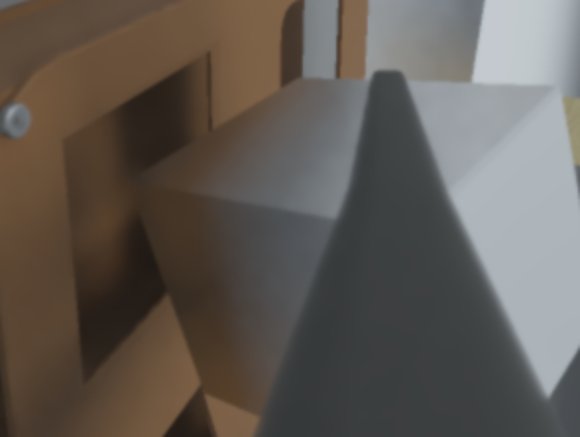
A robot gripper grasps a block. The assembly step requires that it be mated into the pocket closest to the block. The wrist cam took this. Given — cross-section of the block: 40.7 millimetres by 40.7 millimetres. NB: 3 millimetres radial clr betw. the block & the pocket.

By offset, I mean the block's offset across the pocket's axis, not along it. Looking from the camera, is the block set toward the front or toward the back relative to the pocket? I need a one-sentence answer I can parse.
It is set toward the front.
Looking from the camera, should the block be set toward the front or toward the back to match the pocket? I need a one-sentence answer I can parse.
It should be set toward the back.
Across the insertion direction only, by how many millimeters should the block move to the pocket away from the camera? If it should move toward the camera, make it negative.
+1.4 mm
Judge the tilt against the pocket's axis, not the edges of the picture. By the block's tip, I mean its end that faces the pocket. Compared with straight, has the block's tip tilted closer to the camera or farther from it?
Farther from the camera.
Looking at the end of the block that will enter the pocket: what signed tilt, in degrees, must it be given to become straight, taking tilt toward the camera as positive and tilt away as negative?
24.3°
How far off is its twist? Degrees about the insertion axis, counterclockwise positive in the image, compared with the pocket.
+5.9
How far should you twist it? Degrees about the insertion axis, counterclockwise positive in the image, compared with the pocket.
-5.9
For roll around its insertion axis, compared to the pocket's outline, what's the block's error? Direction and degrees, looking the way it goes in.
Counterclockwise 5.9°
